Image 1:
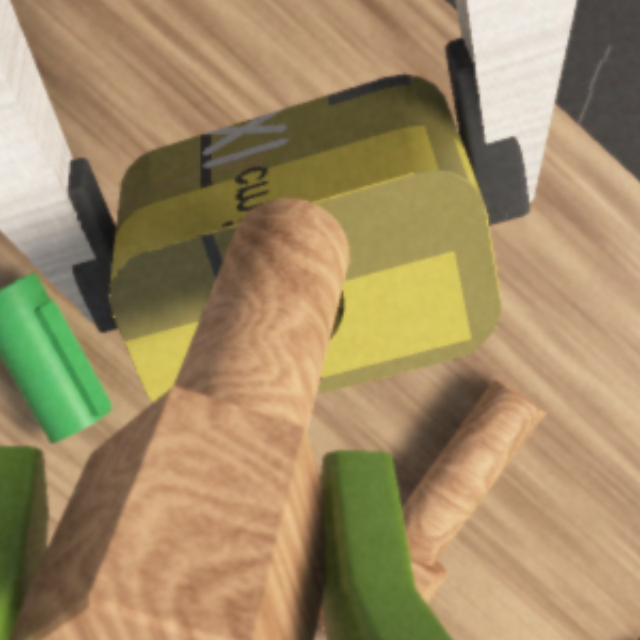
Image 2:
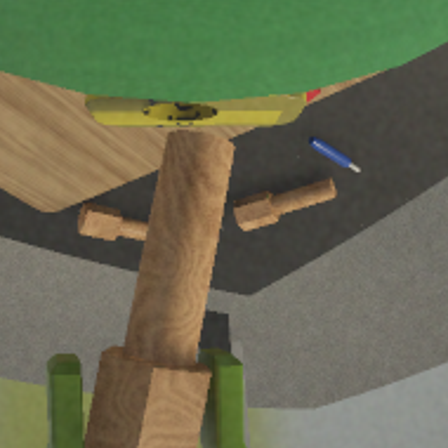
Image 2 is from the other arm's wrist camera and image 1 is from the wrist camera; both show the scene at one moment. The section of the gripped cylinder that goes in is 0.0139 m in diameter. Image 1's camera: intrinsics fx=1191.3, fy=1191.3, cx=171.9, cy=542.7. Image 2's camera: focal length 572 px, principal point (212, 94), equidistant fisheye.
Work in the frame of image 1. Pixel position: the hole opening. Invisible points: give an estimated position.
(277, 309)

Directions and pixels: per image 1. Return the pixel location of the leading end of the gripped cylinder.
(289, 253)

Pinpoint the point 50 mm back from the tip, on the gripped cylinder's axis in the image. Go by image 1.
(199, 532)

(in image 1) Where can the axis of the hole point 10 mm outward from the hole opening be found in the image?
(281, 353)

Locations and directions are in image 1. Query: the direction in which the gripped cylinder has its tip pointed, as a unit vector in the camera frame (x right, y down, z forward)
[0.23, -0.66, 0.72]

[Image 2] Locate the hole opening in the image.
(180, 112)

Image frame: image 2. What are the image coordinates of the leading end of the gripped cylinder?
(200, 141)

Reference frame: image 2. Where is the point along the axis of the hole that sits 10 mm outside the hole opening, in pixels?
(180, 156)

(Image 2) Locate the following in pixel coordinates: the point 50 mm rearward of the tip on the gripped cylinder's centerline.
(152, 387)

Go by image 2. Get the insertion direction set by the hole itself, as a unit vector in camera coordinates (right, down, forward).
[-0.02, -0.96, 0.27]

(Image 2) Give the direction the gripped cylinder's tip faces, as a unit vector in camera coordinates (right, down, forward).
[0.18, -0.92, 0.35]

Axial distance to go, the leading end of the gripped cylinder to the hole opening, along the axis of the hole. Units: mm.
9.2 mm

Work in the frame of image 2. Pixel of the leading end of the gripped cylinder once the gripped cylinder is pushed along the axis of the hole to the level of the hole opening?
(200, 97)

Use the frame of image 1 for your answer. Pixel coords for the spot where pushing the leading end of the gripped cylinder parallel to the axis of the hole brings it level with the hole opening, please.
(285, 215)

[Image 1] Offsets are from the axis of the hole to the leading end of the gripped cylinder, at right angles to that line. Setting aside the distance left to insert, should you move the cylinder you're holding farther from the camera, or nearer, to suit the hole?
Farther

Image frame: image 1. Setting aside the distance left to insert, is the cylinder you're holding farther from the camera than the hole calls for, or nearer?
Nearer

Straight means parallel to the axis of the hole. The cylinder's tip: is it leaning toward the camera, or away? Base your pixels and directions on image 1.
away

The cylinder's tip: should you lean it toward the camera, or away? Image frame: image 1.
toward

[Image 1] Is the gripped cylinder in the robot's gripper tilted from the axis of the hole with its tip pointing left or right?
Right

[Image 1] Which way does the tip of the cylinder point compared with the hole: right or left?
Right

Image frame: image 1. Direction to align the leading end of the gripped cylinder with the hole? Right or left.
Left

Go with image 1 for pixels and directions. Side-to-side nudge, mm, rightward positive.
-2.2 mm
